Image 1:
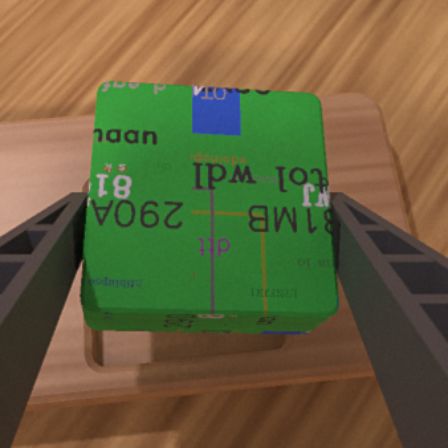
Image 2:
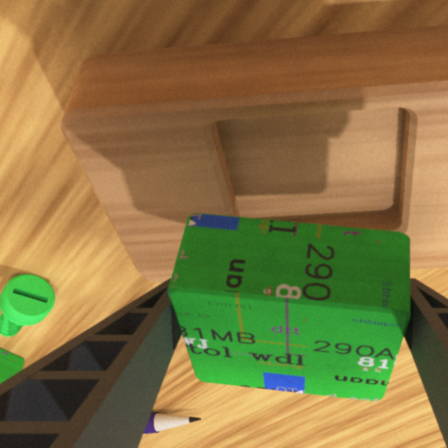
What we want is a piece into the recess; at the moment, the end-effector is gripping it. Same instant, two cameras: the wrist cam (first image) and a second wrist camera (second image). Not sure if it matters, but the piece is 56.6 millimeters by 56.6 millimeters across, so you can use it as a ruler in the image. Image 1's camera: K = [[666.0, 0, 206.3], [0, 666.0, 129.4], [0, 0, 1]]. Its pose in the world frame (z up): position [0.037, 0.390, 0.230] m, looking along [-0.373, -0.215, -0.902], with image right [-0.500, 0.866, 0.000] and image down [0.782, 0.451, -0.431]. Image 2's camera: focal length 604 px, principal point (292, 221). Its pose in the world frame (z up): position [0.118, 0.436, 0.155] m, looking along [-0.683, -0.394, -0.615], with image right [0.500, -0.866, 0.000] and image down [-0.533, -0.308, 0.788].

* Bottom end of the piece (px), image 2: (297, 279)
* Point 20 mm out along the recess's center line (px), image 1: (180, 241)
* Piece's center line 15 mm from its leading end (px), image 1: (208, 202)
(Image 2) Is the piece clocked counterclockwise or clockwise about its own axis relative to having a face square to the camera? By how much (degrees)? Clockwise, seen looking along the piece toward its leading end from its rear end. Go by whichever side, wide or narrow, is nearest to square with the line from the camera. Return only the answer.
4 degrees counterclockwise
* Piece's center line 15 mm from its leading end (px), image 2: (291, 326)
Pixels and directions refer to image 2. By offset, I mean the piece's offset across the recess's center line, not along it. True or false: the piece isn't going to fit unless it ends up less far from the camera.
True
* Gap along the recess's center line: 35 mm
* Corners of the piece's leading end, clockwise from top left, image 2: (190, 212), (408, 232), (382, 332), (213, 314)
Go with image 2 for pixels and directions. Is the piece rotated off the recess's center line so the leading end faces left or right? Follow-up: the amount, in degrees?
7 degrees right
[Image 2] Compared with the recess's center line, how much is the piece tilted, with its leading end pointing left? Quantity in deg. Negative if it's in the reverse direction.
-7
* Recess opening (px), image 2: (315, 185)
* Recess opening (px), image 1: (183, 259)
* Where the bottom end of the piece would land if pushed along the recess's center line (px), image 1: (202, 256)
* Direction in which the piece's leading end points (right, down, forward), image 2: [0.12, -0.80, 0.59]
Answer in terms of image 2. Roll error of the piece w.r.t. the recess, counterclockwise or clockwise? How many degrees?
5 degrees clockwise
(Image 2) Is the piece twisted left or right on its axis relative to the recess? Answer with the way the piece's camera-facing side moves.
Right
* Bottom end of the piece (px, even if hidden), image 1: (201, 222)
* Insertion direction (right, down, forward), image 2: [0.00, -0.79, 0.62]
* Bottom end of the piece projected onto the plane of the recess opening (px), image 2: (296, 187)
